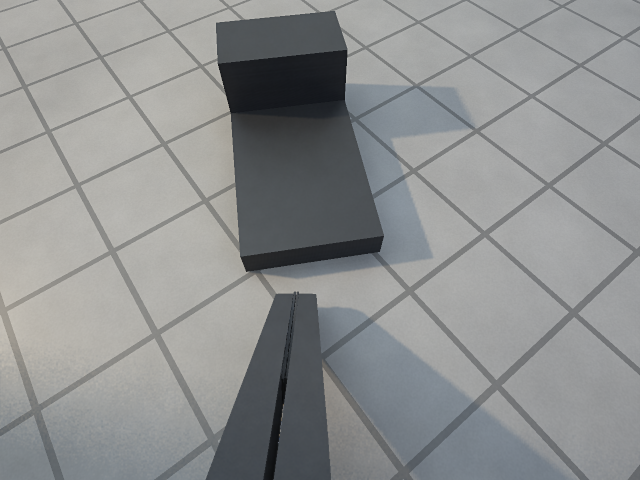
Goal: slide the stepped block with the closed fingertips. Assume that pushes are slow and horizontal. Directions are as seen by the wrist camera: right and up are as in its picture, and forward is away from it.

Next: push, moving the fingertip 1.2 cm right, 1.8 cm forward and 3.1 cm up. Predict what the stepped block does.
It slides, and turns counterclockwise by about 5° (seen from above).
